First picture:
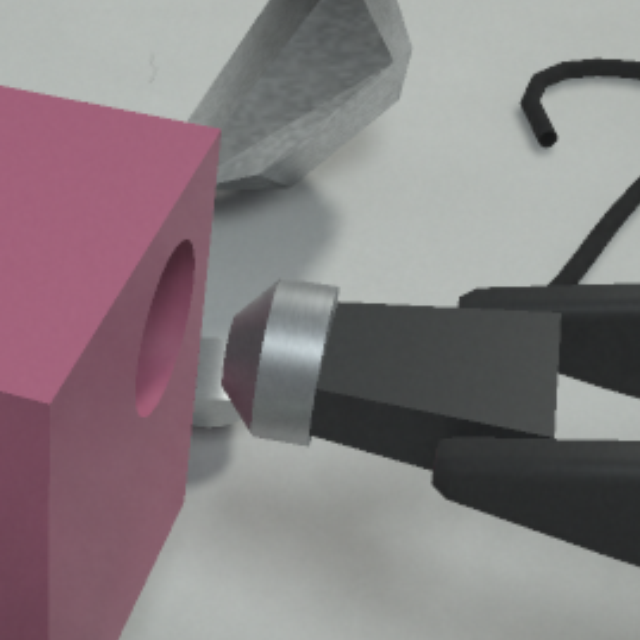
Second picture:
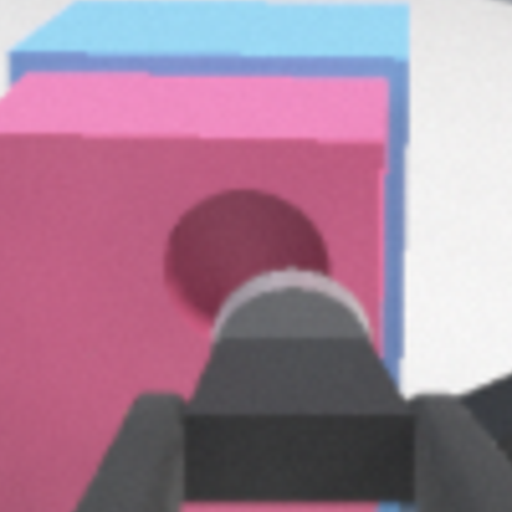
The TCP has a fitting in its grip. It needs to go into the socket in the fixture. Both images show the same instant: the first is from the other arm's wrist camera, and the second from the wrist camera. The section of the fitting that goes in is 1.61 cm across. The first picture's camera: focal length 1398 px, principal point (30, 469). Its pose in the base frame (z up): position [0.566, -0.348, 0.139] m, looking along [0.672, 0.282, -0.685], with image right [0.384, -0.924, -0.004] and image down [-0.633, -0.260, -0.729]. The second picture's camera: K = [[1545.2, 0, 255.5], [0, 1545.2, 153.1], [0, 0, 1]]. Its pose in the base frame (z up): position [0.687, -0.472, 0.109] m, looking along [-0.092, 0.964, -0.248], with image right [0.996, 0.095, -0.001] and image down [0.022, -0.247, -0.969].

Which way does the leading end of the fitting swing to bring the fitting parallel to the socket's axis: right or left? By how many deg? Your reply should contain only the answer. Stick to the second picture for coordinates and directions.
right, 5°
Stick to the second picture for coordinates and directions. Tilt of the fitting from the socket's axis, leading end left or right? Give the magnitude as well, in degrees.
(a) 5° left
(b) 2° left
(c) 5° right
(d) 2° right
a
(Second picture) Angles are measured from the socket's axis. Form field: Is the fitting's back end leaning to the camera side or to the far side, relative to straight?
The back end leans 2° to the camera side.
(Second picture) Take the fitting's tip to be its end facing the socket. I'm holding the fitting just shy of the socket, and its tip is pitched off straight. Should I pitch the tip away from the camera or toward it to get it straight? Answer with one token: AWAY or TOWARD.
TOWARD
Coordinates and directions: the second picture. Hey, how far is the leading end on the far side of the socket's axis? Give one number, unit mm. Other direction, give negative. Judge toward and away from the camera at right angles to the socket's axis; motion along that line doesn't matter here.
4
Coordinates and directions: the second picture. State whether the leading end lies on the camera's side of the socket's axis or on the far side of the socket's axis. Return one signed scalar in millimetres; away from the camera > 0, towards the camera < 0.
4
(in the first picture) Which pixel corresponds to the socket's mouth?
(165, 329)
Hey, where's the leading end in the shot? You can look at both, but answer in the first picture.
(229, 351)
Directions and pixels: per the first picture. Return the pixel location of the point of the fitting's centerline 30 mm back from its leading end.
(540, 402)
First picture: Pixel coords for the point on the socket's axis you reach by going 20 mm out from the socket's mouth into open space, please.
(371, 379)
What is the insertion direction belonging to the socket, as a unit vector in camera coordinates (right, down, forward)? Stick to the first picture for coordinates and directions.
[-0.92, -0.26, 0.28]
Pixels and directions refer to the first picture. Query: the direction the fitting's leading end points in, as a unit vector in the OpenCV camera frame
[-0.96, -0.18, 0.23]
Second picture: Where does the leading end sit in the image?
(290, 333)
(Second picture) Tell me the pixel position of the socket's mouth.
(246, 270)
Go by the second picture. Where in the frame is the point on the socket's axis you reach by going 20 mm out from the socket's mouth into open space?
(224, 339)
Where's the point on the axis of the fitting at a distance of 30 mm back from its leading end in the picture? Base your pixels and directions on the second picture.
(298, 456)
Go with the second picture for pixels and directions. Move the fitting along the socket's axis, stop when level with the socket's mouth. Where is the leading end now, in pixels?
(294, 315)
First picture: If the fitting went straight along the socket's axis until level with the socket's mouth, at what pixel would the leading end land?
(178, 339)
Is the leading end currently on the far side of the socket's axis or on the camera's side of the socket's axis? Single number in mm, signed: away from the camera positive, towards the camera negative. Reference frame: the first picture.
7
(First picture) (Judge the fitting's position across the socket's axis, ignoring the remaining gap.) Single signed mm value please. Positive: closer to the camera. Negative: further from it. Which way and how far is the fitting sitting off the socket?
-7
